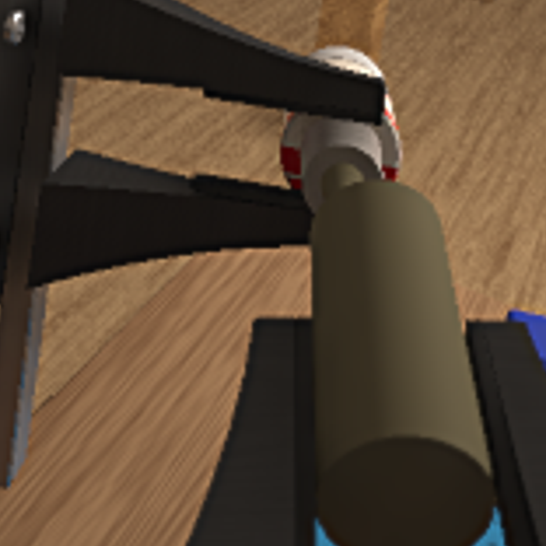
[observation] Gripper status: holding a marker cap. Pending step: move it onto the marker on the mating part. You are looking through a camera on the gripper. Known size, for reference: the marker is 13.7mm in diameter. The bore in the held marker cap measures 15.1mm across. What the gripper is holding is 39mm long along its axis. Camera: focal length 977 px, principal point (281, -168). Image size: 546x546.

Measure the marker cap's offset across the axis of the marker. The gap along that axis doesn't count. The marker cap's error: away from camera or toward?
Away from the camera.
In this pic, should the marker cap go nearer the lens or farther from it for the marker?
Nearer
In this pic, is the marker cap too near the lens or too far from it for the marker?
Too far
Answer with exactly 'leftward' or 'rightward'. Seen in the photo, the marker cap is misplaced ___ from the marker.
rightward
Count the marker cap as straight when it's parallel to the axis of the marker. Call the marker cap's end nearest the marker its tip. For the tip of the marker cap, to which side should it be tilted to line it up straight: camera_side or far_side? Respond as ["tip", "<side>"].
["tip", "far_side"]
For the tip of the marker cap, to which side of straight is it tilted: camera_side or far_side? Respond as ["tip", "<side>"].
["tip", "camera_side"]
